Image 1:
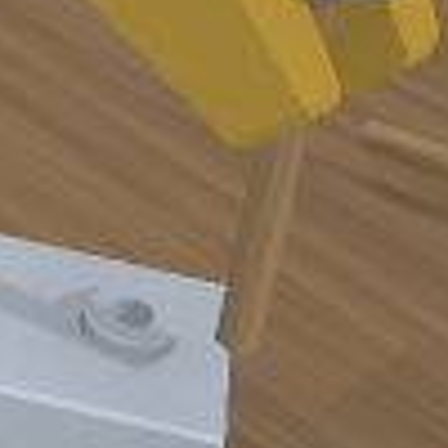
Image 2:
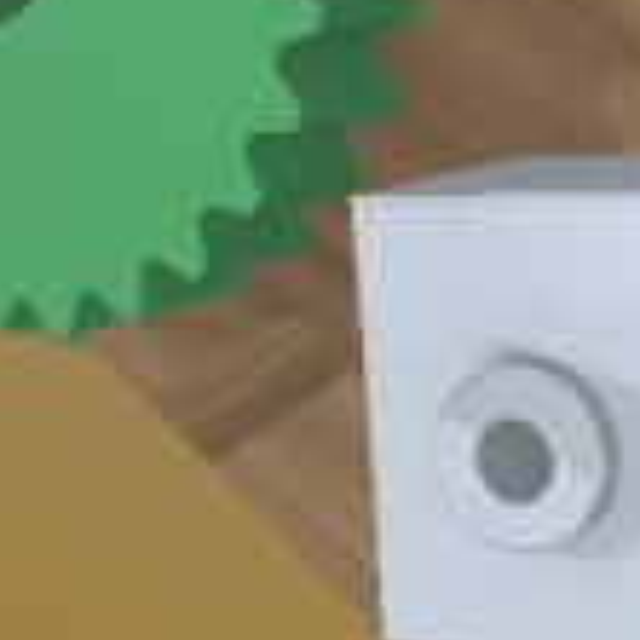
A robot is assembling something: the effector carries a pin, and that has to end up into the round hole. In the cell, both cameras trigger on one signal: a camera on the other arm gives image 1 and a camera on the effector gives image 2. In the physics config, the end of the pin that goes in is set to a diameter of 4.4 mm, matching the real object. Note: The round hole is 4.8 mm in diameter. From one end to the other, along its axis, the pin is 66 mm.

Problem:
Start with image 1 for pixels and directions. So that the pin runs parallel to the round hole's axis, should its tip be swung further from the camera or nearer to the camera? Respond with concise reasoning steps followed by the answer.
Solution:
Tip at (236, 340)
20 mm back along its center line: (276, 167)
If it were straight, that would be at (284, 180)
The difference has a component of 11.3 px further from the camera
At about 5.47 px/mm, that's 11.3 / 5.47 = 2.1 mm
Its back end leans asin(2.1 / 20) = 6° that way, so its tip points nearer to the camera
So: further

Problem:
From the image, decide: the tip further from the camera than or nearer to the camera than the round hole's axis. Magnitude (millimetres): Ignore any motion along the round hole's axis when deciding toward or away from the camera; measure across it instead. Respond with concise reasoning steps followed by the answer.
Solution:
Image 1: tip at (236, 340), round hole at (132, 312)
Image 2: tip at (305, 356), round hole at (514, 461)
Let g be the gap along the axis, d the offset away from image 1's camera, and s the offset to the right in image 1
s ≈ 11.0 mm
In image 1 it looks 0.0 mm out along the axis: 0.8 g + 0.6 d - 0.02 s = 0.0
In image 2 it looks -10.1 mm across the axis (down is positive): 0.84 d - 0.54 s = -10.1
Solving: g = 4.0 mm, d = -5.0 mm
So: 5.0 mm nearer

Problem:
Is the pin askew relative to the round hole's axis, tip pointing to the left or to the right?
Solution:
right

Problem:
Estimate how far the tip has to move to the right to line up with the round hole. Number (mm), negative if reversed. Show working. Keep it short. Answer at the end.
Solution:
Tip at (236, 340), round hole at (132, 312)
Gap along the axis ≈ 4.0 mm
Pushed straight in, it lands at (227, 371)
Its miss has a component of 107.5 px to the right
Scale that way ≈ 9.77 px/mm
Offset = 107.5 / 9.77 = 11.0 mm
So: -11.0
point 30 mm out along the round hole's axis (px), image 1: (195, 73)
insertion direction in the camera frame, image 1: [-0.15, 0.86, 0.50]
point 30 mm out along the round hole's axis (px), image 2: (192, 619)
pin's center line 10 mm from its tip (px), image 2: (209, 414)
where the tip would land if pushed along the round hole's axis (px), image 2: (343, 343)
